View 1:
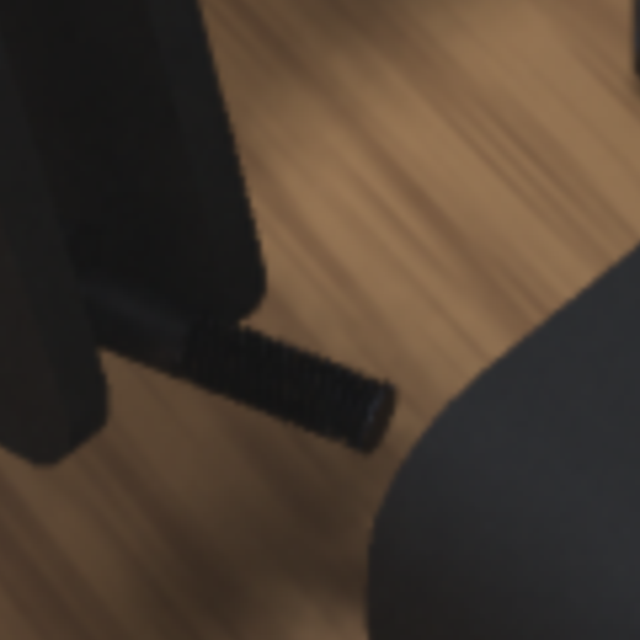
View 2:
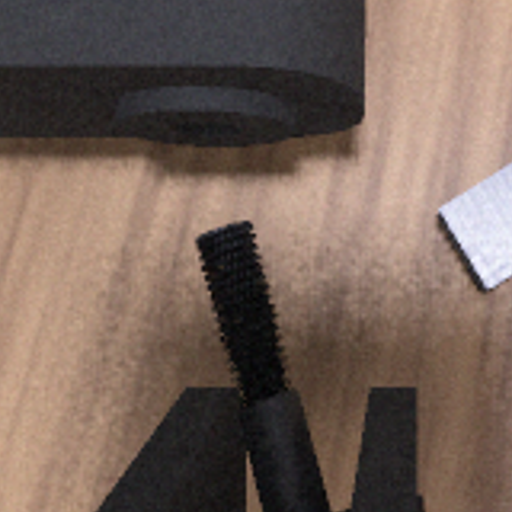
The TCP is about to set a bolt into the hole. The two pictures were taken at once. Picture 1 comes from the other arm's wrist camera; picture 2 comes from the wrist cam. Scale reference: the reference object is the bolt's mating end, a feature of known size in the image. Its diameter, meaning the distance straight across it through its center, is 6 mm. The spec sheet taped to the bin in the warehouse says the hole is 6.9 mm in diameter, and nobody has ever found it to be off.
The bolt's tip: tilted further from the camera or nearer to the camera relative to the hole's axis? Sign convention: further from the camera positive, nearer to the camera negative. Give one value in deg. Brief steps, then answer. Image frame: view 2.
If it were straight, the bolt would be seen about 83° from end-on
It's seen about 81° from end-on
Its back end leans 83 - 81 = 2° nearer to the camera, so its tip points further from the camera
=> 2
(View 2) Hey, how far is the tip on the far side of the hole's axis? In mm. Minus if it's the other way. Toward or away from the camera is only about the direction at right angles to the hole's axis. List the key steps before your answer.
View 2: tip at (223, 230), hole at (206, 129)
View 1: tip at (382, 420), hole at (490, 456)
Let g be the gap along the axis, d the offset away from view 2's camera, and s the offset to the right in view 2
s ≈ 2.2 mm
In view 2 it looks 9.5 mm out along the axis: 0.98 g + 0.2 d = 9.5
In view 1 it looks 8.0 mm out along the axis: 0.93 g - 0.36 d + 0.13 s = 8.0
Solving: g = 9.2 mm, d = 2.4 mm
=> 2.4
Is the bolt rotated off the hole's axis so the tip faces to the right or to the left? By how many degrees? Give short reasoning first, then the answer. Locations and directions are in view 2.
Tip at (223, 230)
20 mm back along its center line: (280, 446)
If it were straight, that would be at (209, 458)
The difference has a component of 69.7 px to the right
At about 11.15 px/mm, that's 69.7 / 11.15 = 6.3 mm
Its back end leans asin(6.3 / 20) = 18° that way, so its tip points to the left
=> 18 deg left
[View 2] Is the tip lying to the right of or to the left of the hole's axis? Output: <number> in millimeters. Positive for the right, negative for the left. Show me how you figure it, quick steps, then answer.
Tip at (223, 230), hole at (206, 129)
Gap along the axis ≈ 9.2 mm
Pushed straight in, it lands at (229, 135)
Its miss has a component of 22.9 px to the right
Scale that way ≈ 10.28 px/mm
Offset = 22.9 / 10.28 = 2.2 mm
=> 2.2
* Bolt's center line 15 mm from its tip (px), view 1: (204, 349)
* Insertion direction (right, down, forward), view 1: [0.70, 0.56, -0.45]
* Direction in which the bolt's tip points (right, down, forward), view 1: [0.89, 0.35, -0.29]
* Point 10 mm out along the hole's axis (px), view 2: (199, 235)
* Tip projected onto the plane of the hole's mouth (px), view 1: (471, 491)
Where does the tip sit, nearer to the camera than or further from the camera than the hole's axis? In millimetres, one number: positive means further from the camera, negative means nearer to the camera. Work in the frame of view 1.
1.5
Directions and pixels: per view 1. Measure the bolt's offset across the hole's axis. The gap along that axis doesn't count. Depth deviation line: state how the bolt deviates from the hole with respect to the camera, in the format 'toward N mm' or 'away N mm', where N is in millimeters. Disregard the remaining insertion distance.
away 1.5 mm
